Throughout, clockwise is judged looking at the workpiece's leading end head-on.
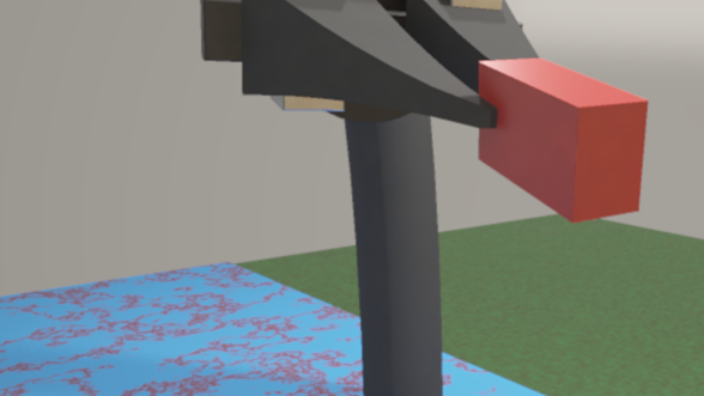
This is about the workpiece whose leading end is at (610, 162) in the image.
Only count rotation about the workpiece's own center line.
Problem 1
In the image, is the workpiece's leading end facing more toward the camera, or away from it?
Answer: Toward
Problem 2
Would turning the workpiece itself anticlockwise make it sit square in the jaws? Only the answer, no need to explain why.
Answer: No
